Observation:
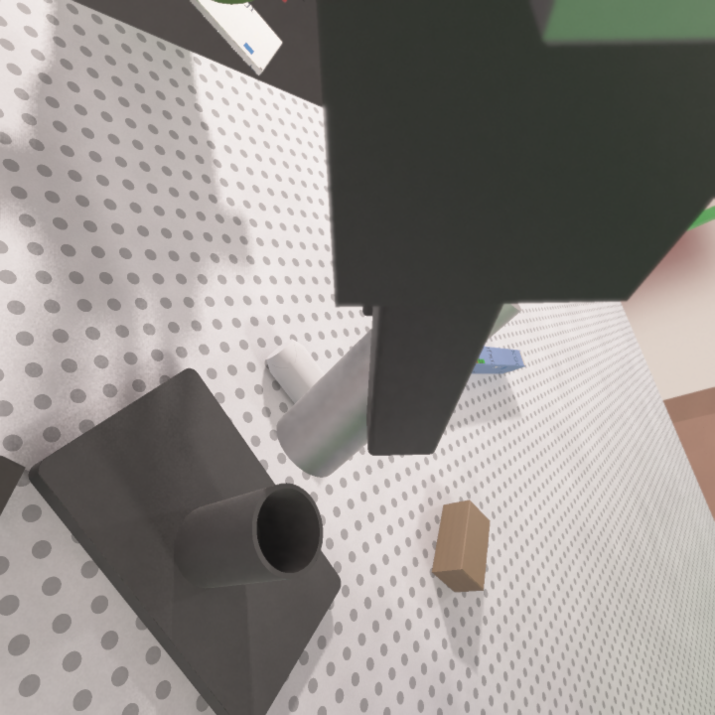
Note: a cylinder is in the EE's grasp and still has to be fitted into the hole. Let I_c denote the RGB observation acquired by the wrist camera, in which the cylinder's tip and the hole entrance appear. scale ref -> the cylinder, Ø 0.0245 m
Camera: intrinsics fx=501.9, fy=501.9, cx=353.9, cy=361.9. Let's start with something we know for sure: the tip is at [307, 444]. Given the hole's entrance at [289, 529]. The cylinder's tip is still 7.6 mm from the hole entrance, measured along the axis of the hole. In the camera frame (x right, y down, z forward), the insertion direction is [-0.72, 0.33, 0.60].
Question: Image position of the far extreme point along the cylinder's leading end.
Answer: [329, 442]
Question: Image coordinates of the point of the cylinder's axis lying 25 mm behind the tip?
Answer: [358, 397]
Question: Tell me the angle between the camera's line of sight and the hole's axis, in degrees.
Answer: 41°
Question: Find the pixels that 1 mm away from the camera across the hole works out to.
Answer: 2.5
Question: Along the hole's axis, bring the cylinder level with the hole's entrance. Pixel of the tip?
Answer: [291, 450]
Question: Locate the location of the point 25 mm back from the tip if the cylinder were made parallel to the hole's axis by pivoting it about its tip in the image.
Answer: [363, 425]
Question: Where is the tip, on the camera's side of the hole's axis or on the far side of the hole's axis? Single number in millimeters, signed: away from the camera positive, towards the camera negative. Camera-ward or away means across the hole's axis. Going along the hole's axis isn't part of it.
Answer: 9
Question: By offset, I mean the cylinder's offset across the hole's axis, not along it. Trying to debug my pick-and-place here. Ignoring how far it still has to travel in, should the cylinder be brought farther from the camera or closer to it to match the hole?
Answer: Closer
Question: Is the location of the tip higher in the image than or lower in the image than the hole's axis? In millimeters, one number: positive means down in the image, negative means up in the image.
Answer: -24
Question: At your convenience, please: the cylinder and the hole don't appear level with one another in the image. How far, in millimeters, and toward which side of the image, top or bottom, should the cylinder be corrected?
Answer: Toward the bottom, 24 mm
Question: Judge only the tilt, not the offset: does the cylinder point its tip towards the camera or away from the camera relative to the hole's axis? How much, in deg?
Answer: Towards, 8°
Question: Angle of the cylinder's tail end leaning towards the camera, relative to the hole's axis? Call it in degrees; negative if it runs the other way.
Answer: -8
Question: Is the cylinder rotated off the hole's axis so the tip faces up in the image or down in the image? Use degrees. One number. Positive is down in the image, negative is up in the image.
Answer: 21
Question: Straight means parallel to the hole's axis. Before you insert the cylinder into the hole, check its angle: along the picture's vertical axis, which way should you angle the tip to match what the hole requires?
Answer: Up
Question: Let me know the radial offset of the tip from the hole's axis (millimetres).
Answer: 25 mm
